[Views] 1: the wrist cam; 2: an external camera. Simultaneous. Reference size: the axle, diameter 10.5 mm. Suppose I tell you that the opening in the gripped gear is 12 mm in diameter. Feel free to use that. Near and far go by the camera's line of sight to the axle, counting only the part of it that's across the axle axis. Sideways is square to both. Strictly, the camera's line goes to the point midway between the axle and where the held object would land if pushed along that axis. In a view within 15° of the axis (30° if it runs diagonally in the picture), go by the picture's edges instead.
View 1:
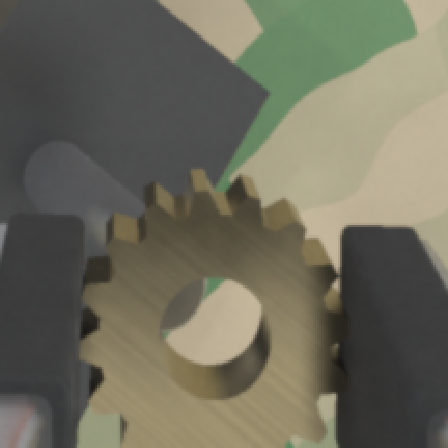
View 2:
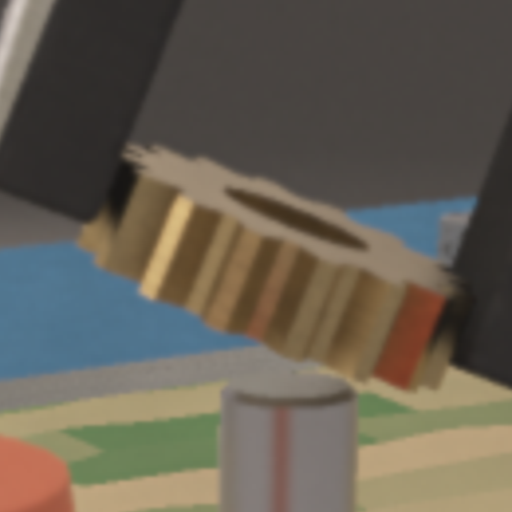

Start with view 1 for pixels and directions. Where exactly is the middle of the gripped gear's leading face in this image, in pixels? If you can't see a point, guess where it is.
(208, 307)
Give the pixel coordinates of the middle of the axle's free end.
(170, 287)
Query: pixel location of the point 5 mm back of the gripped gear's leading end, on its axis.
(212, 327)
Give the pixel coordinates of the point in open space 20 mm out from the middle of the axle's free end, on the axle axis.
(252, 367)
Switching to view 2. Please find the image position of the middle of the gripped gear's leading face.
(258, 311)
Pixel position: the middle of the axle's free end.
(289, 384)
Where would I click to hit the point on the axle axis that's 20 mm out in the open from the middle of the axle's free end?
(293, 121)
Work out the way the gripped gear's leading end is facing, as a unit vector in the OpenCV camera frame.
[-0.38, 0.92, 0.07]
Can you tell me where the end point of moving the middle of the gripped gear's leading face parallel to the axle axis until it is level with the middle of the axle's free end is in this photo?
(257, 383)
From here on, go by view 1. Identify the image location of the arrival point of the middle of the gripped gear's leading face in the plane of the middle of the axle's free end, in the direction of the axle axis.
(188, 287)
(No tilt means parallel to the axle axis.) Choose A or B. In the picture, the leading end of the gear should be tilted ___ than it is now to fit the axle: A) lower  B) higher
A
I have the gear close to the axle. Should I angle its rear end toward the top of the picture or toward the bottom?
Top
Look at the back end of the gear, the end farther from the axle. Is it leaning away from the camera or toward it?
Toward it
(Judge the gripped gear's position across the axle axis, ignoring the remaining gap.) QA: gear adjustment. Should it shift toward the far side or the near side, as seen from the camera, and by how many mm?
Near side, 2.0 mm
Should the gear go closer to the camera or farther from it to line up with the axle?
Closer
